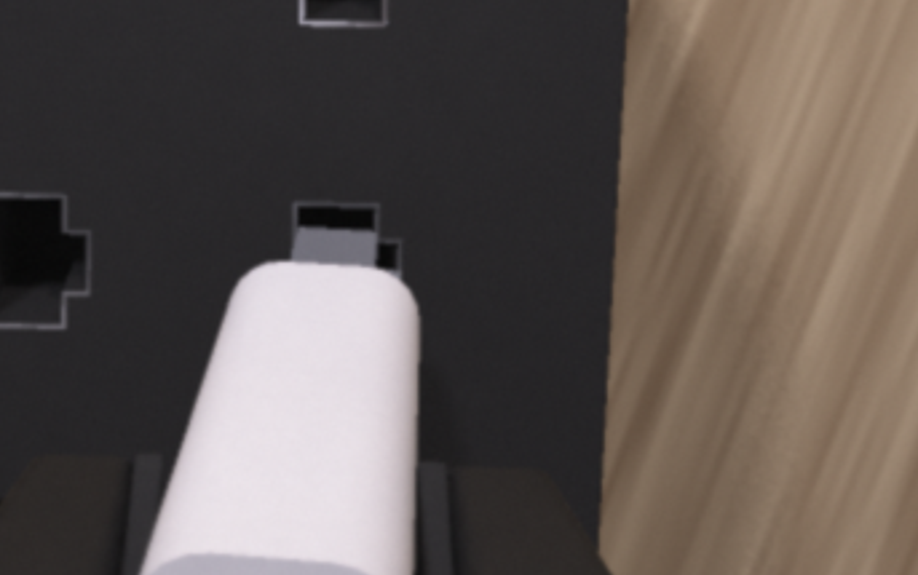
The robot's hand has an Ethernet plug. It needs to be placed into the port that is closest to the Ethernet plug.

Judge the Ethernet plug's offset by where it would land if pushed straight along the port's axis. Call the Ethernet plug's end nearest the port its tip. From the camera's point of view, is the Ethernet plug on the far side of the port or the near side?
The near side
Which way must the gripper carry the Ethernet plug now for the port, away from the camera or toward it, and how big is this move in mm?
Away from the camera, 2 mm.
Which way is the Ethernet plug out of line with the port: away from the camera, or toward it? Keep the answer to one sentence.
It is out of line toward the camera.
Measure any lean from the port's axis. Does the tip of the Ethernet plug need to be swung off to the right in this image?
No.
